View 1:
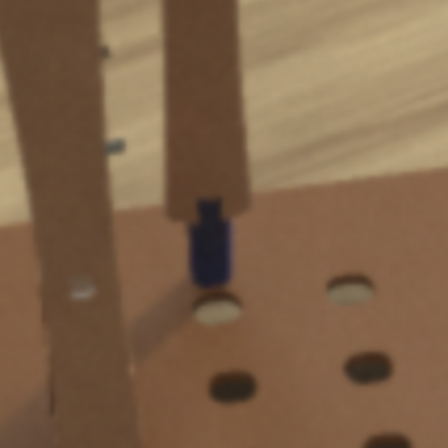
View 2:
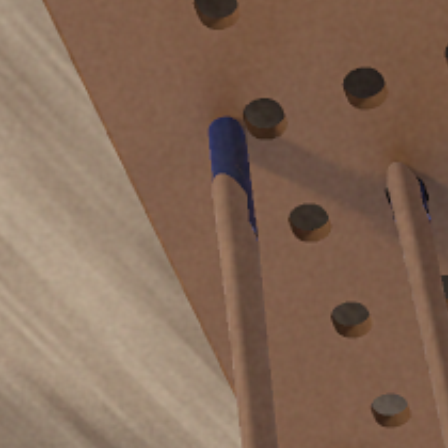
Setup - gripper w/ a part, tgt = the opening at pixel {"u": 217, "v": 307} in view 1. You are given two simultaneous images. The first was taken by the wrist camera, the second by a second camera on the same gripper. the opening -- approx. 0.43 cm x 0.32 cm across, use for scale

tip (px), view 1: [211, 275]
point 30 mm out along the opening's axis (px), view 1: [207, 71]
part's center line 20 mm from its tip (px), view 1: [204, 123]
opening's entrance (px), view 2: [265, 119]
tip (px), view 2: [227, 133]
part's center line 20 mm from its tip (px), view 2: [245, 308]
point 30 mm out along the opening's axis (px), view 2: [301, 395]
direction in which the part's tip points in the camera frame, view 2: [0.00, -0.55, 0.83]
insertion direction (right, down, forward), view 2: [0.00, -0.55, 0.83]
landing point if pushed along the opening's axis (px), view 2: [226, 131]
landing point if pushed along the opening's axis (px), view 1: [211, 277]
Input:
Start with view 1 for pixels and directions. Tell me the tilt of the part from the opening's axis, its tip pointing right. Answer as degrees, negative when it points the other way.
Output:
0
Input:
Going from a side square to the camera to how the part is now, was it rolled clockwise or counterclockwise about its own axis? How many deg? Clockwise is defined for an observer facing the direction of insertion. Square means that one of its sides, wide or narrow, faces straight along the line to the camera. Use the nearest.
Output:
Unclear from this view: probably between 17° clockwise and 11° counterclockwise. I'd look again from closer, or from another side.
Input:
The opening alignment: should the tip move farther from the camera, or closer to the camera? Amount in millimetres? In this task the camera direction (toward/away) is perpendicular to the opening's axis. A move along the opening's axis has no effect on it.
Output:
3 mm closer
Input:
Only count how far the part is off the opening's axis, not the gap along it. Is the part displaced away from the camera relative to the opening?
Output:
Yes
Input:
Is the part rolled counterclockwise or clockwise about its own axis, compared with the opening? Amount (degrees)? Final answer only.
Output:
1° clockwise
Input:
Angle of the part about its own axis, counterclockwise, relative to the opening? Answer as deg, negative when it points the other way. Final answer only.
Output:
-1
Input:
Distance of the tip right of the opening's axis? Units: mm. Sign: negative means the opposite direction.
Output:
0
